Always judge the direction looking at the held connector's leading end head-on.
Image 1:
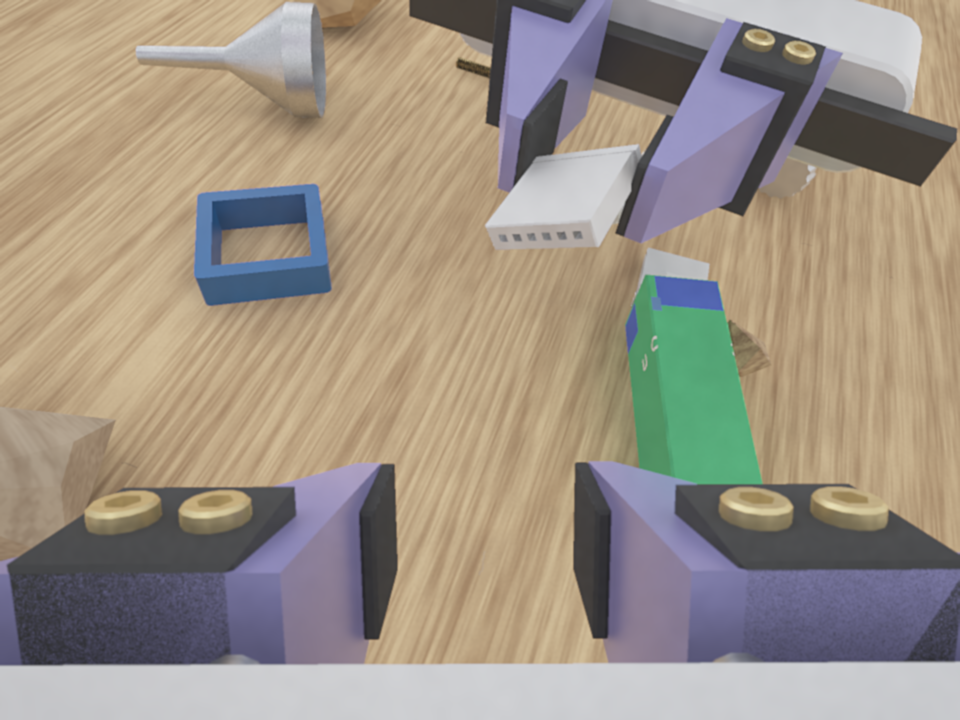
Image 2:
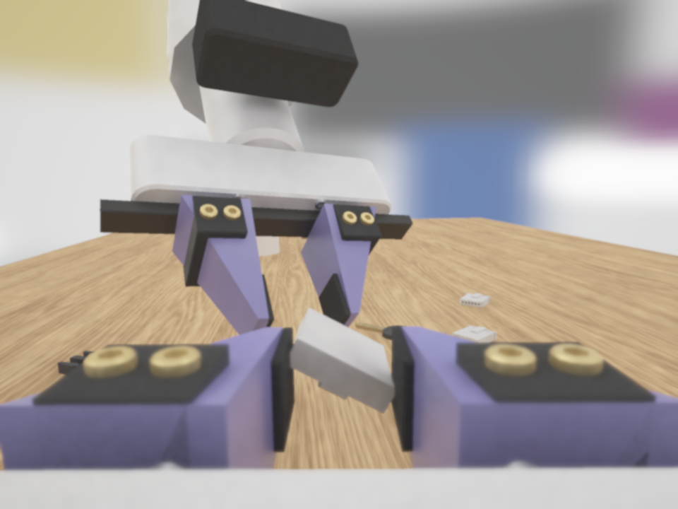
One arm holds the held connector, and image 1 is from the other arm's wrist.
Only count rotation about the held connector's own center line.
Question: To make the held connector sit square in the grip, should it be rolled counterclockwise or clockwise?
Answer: Clockwise
